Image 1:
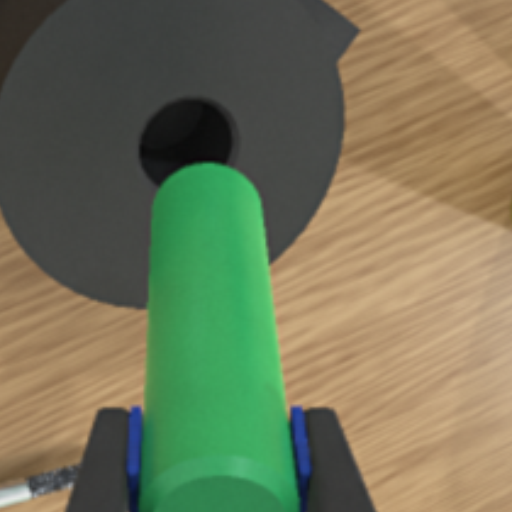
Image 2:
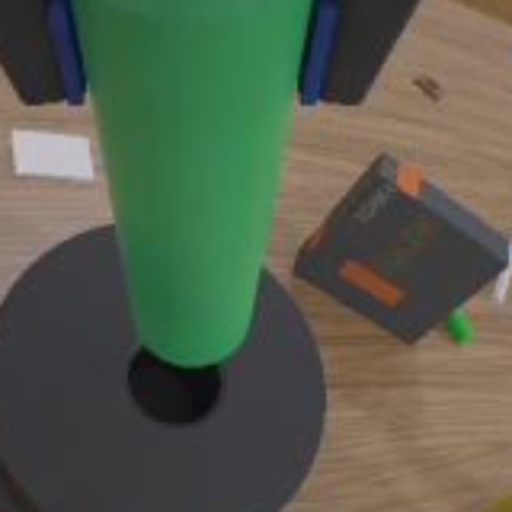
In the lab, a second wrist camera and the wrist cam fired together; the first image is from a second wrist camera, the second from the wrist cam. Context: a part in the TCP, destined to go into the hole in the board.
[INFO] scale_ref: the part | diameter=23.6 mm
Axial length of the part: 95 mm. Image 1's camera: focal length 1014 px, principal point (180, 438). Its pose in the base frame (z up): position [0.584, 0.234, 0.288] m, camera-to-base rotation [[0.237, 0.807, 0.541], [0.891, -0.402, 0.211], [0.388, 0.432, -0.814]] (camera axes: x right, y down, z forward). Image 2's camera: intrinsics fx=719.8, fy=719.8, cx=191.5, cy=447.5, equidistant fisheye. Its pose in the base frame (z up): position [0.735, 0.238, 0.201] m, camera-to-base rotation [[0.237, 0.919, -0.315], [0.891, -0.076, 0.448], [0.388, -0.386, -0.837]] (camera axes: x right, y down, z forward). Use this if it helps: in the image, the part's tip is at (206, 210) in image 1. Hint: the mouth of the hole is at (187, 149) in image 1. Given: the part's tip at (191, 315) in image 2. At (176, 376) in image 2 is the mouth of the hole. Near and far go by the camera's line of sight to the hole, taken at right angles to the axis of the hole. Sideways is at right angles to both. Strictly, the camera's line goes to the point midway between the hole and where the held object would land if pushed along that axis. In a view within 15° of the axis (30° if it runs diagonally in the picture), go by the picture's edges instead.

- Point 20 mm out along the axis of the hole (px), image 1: (210, 186)
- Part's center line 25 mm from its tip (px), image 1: (209, 270)
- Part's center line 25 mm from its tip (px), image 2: (191, 260)
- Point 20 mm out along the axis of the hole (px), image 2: (197, 350)
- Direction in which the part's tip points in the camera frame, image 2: [0.00, 0.21, 0.98]
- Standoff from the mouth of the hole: 34.6 mm
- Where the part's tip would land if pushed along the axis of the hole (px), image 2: (156, 367)
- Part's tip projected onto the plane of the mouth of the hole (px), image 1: (167, 144)

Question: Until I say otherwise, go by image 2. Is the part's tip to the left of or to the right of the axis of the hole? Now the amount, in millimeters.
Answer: 5.1 mm left

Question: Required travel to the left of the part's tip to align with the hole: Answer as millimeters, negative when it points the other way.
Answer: -5.1

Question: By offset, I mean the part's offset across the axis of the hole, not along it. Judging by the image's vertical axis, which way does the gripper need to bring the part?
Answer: Down

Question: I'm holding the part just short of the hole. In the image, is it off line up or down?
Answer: up

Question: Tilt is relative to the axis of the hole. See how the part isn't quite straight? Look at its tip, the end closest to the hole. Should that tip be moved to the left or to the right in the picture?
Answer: Left

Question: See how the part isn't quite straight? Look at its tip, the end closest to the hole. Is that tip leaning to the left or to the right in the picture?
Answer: Right

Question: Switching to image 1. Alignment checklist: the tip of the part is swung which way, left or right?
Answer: right

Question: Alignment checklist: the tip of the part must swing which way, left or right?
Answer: left
